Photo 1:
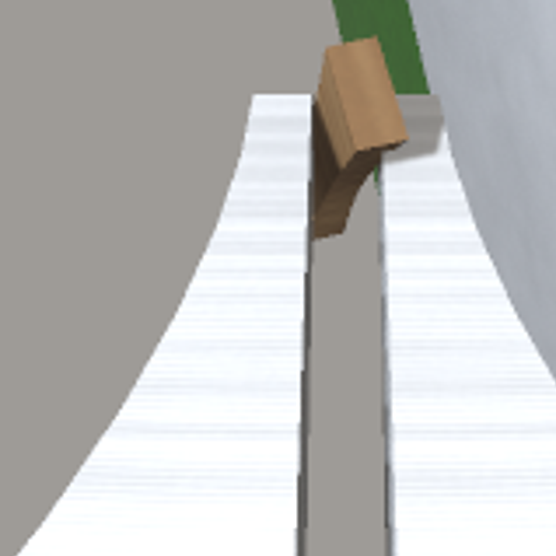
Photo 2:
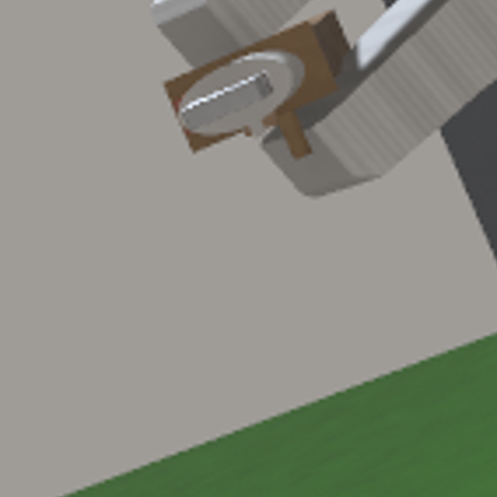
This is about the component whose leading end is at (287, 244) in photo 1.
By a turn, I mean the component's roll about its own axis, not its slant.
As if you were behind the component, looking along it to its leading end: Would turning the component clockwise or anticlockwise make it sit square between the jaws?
Clockwise
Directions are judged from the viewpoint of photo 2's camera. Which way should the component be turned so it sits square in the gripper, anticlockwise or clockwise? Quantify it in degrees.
Anticlockwise, 16.3°
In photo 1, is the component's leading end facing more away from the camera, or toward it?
Away
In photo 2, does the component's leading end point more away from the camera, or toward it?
Toward
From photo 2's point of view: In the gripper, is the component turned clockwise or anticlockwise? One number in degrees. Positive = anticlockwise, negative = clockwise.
-16.3
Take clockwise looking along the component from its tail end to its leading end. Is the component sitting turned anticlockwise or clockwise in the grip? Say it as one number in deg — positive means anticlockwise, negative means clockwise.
16.3
